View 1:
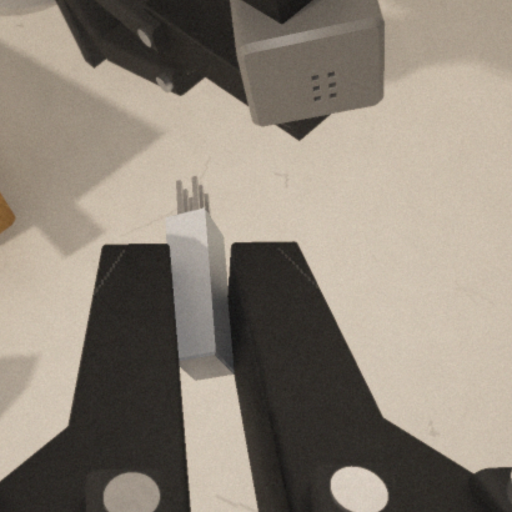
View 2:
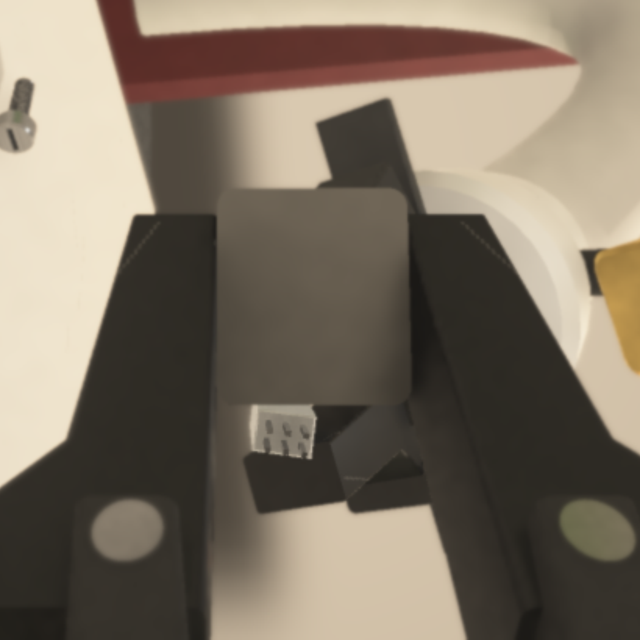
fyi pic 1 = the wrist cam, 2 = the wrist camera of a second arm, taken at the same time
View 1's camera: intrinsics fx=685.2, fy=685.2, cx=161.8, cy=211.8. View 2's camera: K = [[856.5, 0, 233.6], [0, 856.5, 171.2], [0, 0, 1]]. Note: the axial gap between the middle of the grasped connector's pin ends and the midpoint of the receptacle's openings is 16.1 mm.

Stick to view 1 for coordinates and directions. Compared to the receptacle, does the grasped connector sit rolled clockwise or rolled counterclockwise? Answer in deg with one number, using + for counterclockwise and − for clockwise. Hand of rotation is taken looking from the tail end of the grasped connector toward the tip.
8
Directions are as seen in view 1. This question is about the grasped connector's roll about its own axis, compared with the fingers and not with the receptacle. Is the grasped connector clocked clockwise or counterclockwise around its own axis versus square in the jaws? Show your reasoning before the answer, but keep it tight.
Across its tip, its midline runs from [182, 190] to [202, 185]
Square in the fingers, that would run from [182, 188] to [203, 188]
So it's rolled about 24° counterclockwise
Final answer: Counterclockwise
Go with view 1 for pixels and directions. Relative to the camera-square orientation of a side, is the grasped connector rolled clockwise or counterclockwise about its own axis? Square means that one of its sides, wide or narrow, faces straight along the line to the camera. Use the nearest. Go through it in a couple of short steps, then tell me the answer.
Across its tip, its midline runs from [182, 190] to [202, 185]
Square to the camera, that would run from [182, 189] to [203, 187]
So it's rolled about 18° counterclockwise
Final answer: Counterclockwise
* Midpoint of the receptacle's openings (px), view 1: [324, 87]
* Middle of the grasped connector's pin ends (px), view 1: [192, 188]
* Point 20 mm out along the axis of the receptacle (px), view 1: [346, 188]
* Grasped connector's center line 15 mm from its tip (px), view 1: [198, 274]
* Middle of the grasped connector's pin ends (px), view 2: [287, 443]
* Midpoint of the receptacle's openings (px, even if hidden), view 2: [284, 278]
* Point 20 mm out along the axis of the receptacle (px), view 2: [276, 278]
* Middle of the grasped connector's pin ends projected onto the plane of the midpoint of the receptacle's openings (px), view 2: [295, 469]
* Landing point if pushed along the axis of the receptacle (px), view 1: [187, 109]
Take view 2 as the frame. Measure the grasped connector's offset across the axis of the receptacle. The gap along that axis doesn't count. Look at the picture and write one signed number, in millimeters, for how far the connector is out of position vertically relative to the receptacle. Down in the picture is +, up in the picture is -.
+22.6 mm
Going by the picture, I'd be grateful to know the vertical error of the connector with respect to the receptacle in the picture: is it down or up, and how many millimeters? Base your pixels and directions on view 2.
Down, 22.6 mm
